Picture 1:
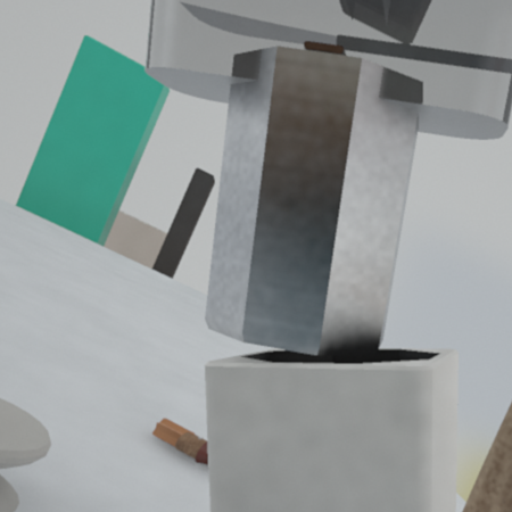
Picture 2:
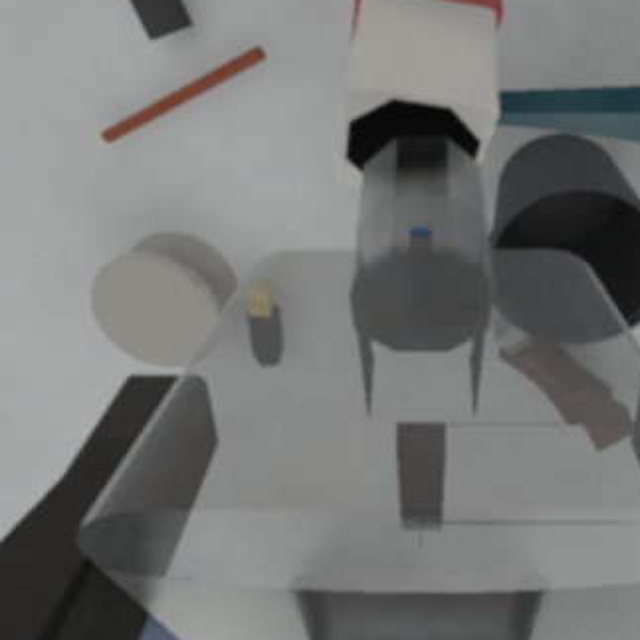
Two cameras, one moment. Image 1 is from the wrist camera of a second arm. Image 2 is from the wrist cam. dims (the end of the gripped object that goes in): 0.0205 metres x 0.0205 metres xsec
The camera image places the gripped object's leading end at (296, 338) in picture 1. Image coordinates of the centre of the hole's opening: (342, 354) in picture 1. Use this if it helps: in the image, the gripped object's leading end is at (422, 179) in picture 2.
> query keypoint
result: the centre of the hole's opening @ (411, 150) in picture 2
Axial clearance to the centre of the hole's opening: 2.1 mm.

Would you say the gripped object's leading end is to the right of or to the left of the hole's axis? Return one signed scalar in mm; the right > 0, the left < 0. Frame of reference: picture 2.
+2.3

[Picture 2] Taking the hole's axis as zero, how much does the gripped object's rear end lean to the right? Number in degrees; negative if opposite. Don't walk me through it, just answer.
+2

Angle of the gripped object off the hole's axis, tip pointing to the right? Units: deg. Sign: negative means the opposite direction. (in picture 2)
-2

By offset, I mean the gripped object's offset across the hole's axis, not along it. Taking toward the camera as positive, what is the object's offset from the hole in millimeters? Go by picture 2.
-5.3 mm

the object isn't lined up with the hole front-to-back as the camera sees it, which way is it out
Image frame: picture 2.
back, away from the camera

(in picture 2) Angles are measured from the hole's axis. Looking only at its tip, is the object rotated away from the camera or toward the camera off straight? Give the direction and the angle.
Away from the camera, 10°

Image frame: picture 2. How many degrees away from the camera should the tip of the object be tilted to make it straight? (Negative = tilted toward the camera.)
-10°
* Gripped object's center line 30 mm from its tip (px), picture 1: (333, 75)
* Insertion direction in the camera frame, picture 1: [0.01, 0.99, 0.16]
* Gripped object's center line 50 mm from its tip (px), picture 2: (420, 448)
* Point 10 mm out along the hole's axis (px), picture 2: (407, 194)
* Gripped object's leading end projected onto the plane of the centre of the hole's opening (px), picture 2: (422, 171)
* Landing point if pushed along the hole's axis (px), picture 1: (296, 356)
